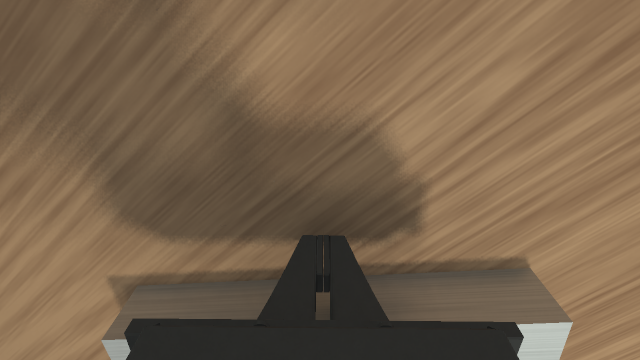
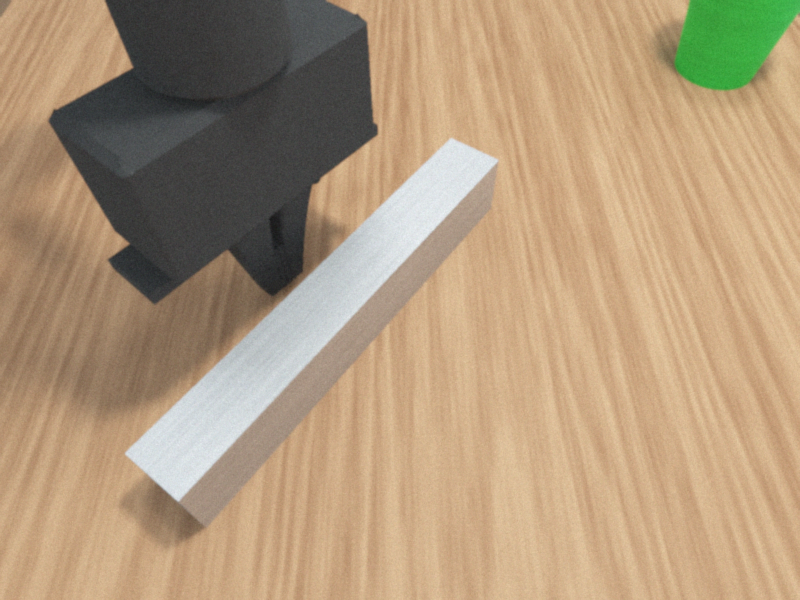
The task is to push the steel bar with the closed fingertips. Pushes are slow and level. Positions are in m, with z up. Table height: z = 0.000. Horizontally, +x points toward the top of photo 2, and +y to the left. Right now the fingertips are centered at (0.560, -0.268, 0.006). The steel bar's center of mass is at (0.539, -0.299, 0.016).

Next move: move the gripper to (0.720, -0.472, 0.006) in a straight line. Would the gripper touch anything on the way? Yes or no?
Yes
